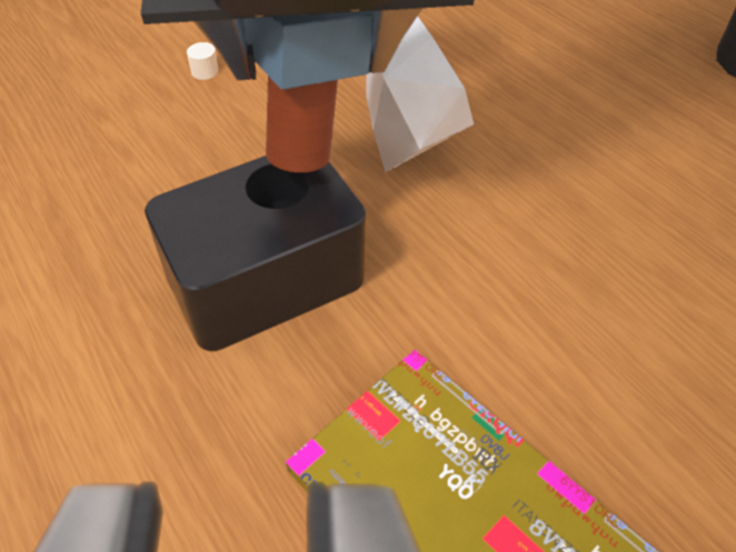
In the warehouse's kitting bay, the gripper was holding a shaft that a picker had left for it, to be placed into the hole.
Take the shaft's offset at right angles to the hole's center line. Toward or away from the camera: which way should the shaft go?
Toward the camera
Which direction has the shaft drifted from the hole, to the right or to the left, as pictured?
It has drifted to the right.
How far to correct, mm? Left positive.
10.8 mm
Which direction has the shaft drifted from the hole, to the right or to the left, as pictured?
It has drifted to the right.
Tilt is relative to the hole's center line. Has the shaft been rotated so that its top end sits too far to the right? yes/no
yes
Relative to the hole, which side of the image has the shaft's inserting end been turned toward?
Left
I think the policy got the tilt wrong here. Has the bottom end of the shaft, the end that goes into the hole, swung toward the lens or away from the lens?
toward
